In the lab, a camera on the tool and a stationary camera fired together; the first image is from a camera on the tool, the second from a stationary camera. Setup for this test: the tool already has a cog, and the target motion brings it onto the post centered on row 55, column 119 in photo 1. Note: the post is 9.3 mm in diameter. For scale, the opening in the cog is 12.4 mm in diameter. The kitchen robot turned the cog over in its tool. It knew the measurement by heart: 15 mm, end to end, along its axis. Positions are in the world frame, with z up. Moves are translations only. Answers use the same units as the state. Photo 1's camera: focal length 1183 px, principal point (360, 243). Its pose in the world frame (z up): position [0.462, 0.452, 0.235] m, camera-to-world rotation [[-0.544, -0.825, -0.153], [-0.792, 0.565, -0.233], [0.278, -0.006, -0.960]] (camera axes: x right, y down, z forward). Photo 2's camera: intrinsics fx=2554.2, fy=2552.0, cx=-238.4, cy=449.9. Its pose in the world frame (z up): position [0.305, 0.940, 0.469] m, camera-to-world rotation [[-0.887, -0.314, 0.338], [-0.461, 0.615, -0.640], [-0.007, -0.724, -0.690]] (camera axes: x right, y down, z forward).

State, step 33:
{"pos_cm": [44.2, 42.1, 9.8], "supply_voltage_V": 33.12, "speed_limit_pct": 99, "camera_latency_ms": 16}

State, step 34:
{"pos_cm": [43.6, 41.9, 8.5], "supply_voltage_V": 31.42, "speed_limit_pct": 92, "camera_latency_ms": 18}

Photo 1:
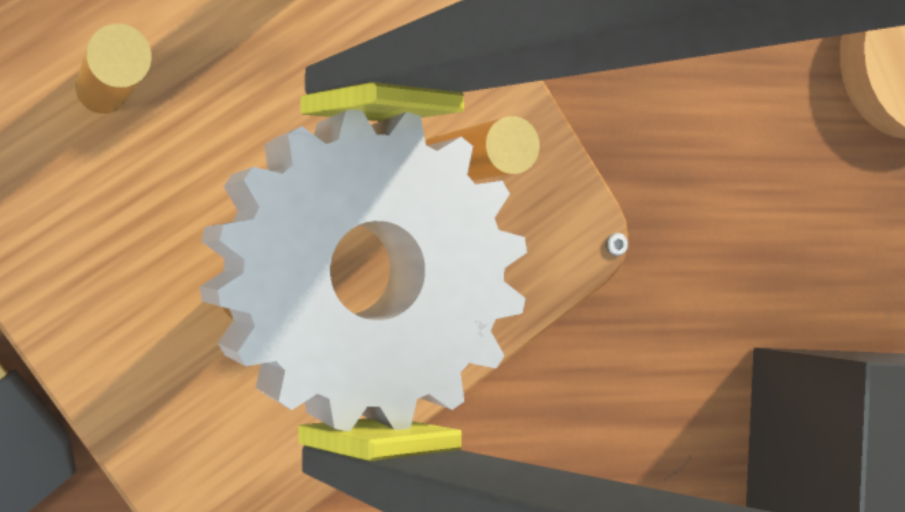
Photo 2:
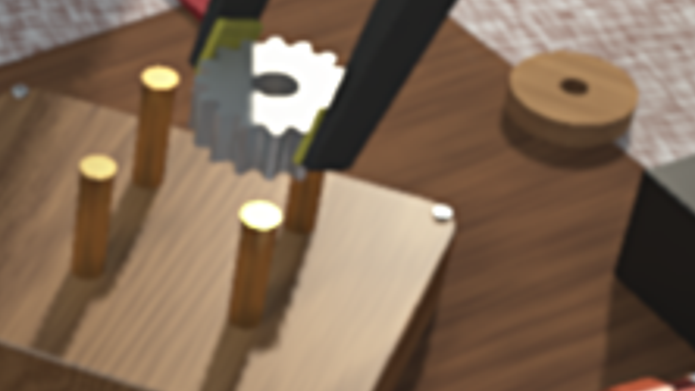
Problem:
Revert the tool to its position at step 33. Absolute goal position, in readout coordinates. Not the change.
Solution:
[44.2, 42.1, 9.8]
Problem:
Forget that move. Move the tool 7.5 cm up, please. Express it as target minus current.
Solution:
[0.0, 0.0, 7.5]
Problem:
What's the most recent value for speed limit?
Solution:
92%
